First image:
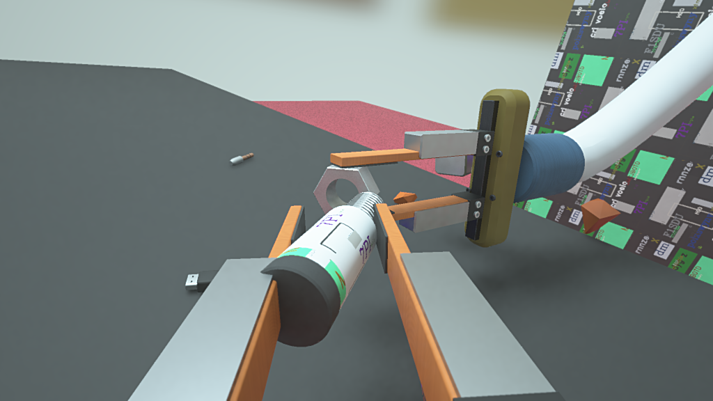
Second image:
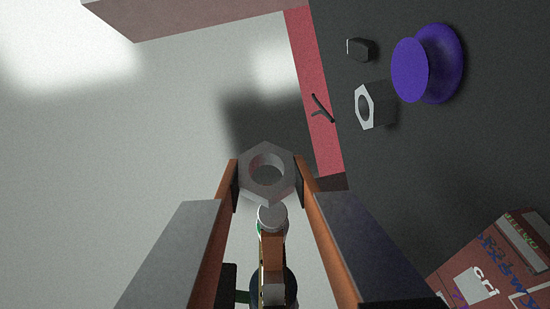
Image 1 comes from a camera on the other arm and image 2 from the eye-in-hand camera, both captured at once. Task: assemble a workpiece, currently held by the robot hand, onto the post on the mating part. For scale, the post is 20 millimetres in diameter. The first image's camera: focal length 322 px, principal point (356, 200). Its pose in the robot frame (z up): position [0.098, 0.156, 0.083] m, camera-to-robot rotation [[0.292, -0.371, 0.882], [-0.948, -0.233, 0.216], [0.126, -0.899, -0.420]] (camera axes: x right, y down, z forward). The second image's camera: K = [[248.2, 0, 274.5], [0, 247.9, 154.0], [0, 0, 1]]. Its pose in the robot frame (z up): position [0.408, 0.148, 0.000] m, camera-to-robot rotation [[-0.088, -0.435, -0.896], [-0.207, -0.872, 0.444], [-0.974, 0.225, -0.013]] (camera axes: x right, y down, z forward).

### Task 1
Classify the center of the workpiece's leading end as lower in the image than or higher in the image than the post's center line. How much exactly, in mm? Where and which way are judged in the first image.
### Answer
Higher, 2.7 mm
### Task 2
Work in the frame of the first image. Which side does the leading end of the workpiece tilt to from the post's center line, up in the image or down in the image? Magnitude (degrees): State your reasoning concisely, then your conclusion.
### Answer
Leading end at (342, 195)
10 mm back along its center line: (347, 191)
If it were straight, that would be at (347, 191)
The difference has a component of 0.0 px down in the image
At about 1.58 px/mm, that's 0.0 / 1.58 = 0.0 mm
Its back end leans asin(0.0 / 10) = 0° that way
=> 0°
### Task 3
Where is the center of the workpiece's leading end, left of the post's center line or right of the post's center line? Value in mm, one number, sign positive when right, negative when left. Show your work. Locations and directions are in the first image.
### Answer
Leading end at (342, 195), post at (368, 209)
Gap along the axis ≈ 11.3 mm
Pushed straight on, it lands at (335, 201)
Its miss has a component of 32.6 px left
Scale that way ≈ 1.77 px/mm
Offset = 32.6 / 1.77 = 18.4 mm
=> -18.4
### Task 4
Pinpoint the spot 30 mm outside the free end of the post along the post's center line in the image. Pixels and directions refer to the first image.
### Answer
(380, 194)
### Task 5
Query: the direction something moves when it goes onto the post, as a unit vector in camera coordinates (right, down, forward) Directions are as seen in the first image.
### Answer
[-0.28, 0.28, -0.92]
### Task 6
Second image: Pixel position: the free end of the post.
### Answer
(272, 212)
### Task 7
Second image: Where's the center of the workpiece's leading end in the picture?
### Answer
(267, 179)
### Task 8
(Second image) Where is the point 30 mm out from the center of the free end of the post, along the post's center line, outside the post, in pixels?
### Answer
(272, 198)
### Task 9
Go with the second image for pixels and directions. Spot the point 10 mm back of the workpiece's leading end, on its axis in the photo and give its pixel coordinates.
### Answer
(266, 173)
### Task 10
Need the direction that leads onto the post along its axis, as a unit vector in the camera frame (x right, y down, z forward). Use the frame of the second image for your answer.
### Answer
[-0.01, 0.46, 0.89]
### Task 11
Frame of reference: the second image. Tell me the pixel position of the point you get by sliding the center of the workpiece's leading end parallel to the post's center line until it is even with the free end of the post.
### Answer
(267, 185)
